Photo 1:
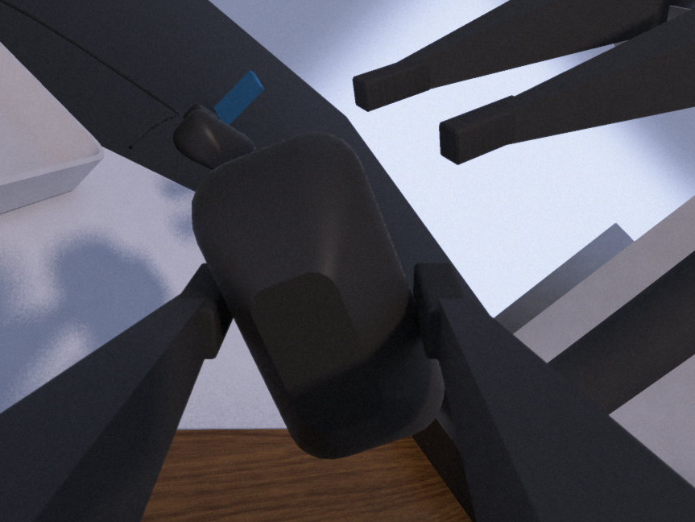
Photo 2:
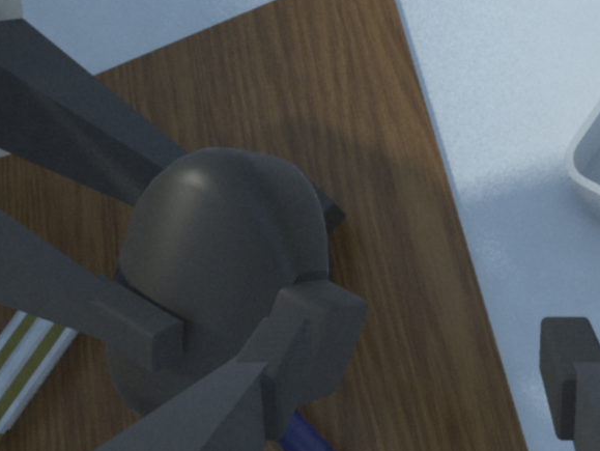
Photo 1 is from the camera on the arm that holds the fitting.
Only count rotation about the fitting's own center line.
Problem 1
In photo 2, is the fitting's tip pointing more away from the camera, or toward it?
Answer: Toward
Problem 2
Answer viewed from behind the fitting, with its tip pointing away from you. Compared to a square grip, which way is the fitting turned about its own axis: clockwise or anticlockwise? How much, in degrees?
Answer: Anticlockwise, 21 degrees
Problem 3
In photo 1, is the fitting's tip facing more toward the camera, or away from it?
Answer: Away
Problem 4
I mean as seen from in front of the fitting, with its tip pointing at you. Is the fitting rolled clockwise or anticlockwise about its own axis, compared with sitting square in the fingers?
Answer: Clockwise
